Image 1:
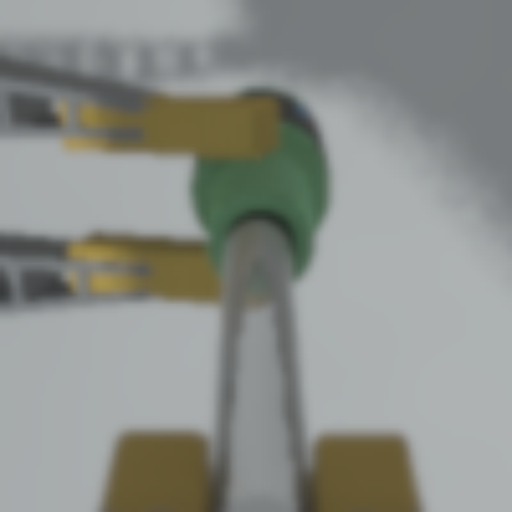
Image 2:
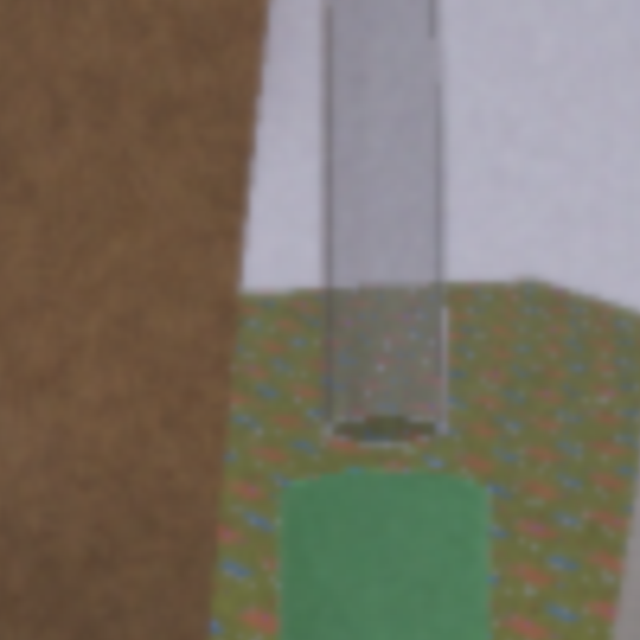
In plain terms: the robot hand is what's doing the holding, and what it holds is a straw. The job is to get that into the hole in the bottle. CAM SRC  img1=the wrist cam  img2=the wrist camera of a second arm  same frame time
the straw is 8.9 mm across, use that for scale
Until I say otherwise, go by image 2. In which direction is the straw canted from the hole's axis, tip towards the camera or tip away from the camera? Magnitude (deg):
0°
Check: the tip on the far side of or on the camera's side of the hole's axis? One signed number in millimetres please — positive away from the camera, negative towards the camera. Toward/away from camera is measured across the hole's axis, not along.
-0.5
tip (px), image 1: [257, 252]
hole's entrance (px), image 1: [260, 244]
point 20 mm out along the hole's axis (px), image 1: [261, 283]
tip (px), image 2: [384, 430]
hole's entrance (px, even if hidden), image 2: [383, 491]
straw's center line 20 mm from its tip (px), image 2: [383, 167]
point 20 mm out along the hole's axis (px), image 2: [383, 224]
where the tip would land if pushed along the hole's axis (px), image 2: [384, 489]
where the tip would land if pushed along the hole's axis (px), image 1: [257, 244]
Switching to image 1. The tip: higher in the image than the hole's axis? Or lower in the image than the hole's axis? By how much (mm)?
0.1 mm lower
